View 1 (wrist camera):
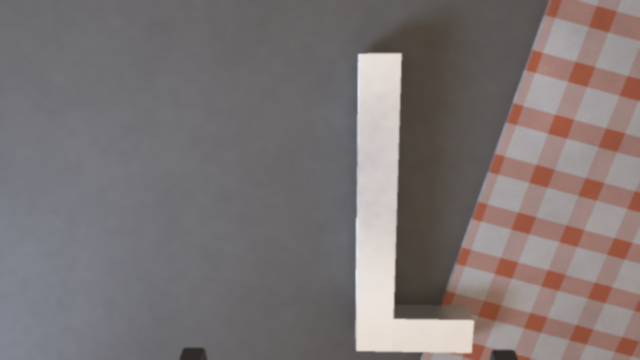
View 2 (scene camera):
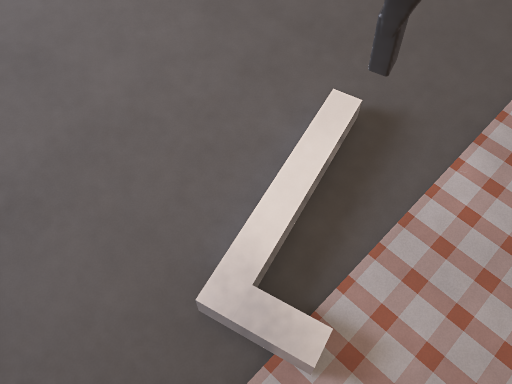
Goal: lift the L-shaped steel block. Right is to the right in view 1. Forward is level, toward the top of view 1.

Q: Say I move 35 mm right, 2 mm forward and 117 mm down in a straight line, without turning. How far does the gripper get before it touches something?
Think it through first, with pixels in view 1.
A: Path of the gripper's tip: (346, 357) to (416, 216)
Height above the table: 113 mm to -4 mm
After 118 mm, a finger hits the table at (334, 225).
Answer: About 118 mm
